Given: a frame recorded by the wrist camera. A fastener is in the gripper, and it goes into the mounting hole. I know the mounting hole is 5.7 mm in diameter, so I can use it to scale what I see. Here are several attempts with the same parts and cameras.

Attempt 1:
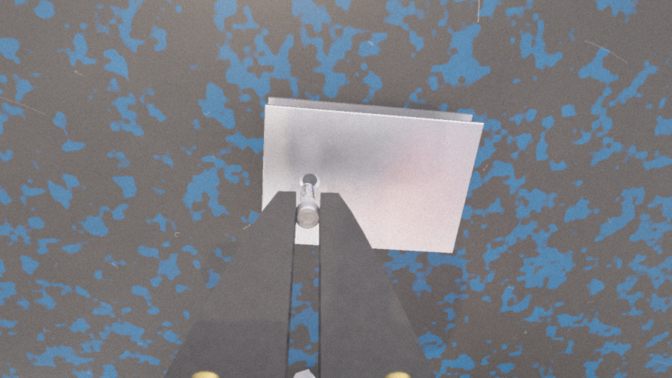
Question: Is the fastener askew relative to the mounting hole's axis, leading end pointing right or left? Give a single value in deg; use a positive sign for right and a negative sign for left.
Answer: -1
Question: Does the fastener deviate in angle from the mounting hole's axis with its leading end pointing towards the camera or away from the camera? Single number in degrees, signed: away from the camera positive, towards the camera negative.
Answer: +1
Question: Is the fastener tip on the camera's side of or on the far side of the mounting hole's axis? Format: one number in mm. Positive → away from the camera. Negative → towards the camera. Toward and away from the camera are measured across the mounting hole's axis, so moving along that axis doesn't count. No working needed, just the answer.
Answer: -1.4
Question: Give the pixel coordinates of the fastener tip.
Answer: (307, 189)
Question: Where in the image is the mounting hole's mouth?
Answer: (309, 181)
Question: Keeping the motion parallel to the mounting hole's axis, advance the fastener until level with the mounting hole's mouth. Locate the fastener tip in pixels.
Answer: (307, 178)

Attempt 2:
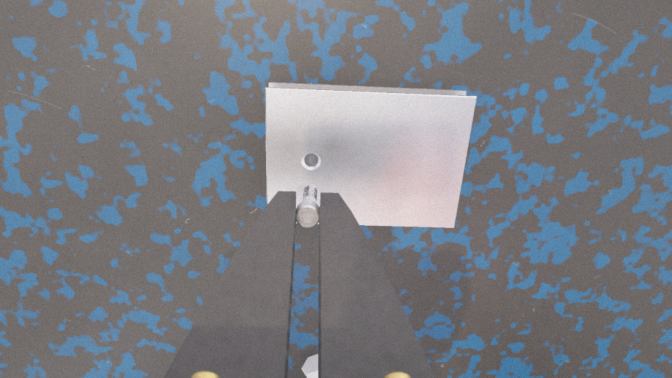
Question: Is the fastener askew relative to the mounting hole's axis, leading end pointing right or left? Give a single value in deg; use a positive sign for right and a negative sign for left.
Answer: +1
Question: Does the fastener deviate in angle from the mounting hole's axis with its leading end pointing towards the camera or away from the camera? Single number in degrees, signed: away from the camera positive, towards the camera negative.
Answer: +1
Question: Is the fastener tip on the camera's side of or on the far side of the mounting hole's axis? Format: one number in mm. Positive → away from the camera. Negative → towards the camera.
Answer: +4.6
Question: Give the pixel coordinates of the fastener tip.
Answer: (310, 190)
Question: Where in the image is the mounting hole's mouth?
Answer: (311, 161)
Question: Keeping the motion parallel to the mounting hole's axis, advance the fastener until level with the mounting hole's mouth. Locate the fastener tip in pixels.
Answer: (311, 171)

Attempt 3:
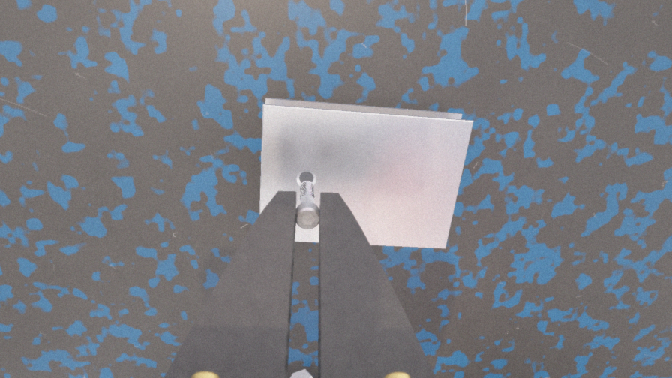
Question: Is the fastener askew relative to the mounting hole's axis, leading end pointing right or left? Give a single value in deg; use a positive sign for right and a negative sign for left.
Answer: 0
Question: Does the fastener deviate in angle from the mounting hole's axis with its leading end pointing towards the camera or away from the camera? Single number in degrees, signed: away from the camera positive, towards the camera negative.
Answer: -4
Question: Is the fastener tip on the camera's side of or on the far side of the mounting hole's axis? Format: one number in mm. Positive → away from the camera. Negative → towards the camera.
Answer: -2.9
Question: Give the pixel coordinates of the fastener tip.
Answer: (306, 186)
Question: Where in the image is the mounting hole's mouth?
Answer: (306, 179)
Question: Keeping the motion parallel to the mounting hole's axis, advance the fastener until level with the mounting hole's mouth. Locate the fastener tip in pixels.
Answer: (306, 172)

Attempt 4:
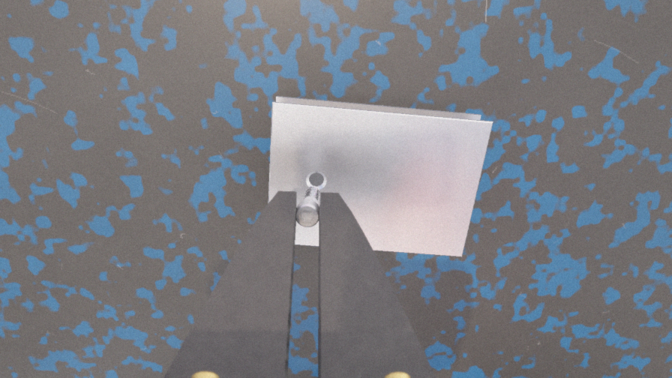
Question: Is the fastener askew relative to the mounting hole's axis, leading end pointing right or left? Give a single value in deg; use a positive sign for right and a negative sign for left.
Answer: +3
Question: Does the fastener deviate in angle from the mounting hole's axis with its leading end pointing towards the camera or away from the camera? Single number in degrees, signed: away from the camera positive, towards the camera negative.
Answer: +2
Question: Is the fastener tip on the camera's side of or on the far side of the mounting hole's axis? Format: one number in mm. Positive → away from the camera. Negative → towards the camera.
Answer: +1.2
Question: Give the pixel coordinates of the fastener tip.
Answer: (312, 192)
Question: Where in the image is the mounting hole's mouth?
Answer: (316, 180)
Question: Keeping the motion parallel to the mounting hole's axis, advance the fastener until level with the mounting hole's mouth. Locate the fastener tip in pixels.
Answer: (313, 183)

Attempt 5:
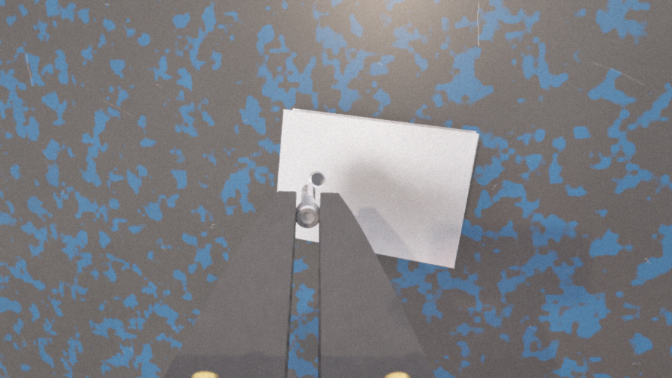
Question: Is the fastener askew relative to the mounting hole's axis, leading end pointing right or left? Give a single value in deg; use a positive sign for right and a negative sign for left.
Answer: -16
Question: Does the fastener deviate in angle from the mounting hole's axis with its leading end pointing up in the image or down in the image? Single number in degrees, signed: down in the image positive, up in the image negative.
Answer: -10
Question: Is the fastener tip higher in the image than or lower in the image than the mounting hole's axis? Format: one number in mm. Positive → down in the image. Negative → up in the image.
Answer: -2.3
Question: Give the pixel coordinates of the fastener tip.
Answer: (308, 189)
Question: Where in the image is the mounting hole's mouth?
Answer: (316, 179)
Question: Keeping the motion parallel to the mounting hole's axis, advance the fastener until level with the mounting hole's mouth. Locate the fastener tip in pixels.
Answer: (328, 175)

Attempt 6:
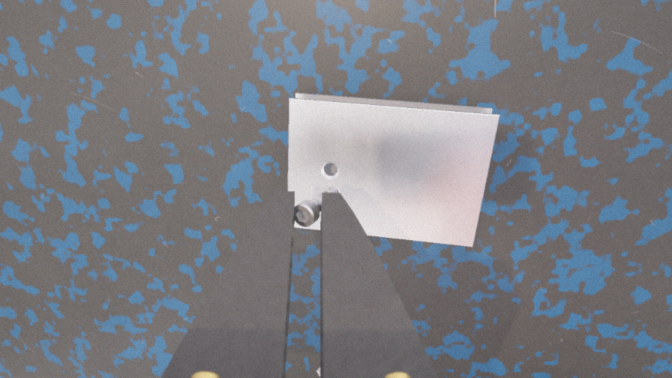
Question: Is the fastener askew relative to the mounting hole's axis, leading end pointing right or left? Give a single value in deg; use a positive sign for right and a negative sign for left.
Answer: +18
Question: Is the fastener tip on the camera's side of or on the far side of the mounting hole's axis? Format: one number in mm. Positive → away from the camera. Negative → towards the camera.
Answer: -1.6
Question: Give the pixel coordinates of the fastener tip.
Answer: (333, 192)
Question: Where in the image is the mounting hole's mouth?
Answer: (330, 170)
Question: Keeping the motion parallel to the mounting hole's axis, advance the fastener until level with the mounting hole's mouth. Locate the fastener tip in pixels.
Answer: (341, 170)

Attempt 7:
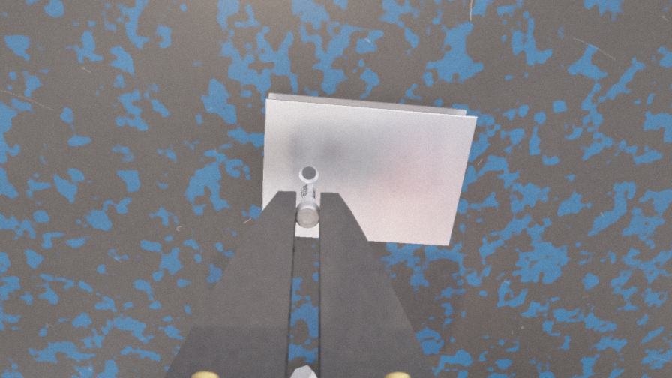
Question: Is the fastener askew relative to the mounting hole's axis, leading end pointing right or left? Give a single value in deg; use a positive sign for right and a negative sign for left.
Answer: 0
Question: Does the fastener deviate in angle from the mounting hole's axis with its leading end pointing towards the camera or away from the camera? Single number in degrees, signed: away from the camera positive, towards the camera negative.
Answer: 0
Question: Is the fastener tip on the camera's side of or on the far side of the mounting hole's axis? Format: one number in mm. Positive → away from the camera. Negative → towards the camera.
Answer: 0.0
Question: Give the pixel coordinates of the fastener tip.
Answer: (308, 189)
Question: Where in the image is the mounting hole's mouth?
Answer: (309, 174)
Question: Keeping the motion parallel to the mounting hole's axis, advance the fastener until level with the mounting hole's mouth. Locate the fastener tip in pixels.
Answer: (309, 174)

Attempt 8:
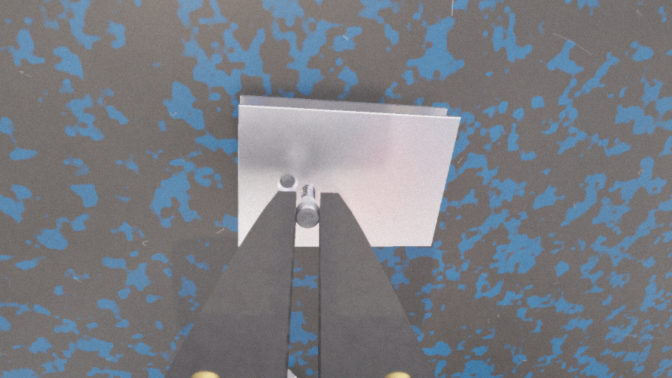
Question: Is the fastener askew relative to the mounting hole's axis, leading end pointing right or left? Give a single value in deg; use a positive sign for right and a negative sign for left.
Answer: +6
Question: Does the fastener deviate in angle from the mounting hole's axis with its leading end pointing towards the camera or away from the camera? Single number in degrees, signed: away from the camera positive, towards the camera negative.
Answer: +4
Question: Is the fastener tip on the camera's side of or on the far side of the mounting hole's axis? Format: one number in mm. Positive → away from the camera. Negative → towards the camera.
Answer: +1.3
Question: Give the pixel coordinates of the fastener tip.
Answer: (308, 189)
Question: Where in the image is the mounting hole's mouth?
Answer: (287, 182)
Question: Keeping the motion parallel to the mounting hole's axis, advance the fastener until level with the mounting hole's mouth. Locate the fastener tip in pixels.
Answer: (306, 182)
